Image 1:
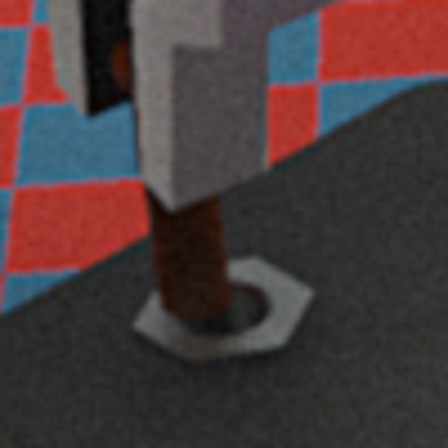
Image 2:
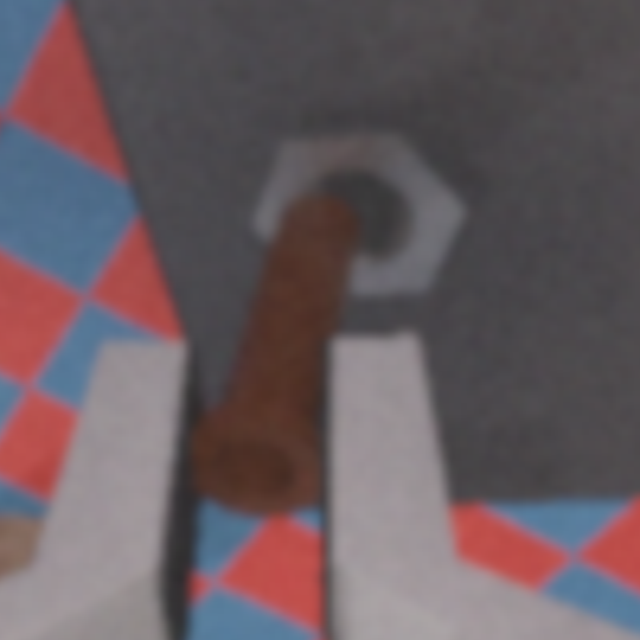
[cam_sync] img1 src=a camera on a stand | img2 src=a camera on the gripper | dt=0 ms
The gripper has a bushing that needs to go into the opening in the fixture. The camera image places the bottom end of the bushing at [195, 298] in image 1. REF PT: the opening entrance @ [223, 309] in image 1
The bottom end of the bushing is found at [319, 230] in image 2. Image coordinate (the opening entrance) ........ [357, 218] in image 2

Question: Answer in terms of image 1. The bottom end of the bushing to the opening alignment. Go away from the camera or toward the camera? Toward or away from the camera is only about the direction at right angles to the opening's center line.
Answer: toward
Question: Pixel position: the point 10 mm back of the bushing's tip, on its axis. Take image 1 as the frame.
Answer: [185, 225]
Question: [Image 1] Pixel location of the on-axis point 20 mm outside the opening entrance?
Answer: [204, 162]
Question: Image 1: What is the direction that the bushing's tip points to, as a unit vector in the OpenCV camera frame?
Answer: [0.13, 0.81, 0.58]
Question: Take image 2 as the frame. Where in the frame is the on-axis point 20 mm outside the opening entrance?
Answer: [325, 352]
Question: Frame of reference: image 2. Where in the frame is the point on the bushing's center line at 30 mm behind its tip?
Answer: [261, 443]
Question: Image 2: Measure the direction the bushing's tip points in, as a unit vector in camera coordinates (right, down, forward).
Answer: [0.12, -0.65, 0.75]
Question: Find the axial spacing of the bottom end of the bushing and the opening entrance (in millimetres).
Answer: 0 mm
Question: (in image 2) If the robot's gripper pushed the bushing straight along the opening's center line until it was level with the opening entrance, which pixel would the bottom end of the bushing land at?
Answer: [319, 229]
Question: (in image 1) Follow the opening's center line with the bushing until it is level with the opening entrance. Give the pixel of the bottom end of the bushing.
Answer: [195, 299]
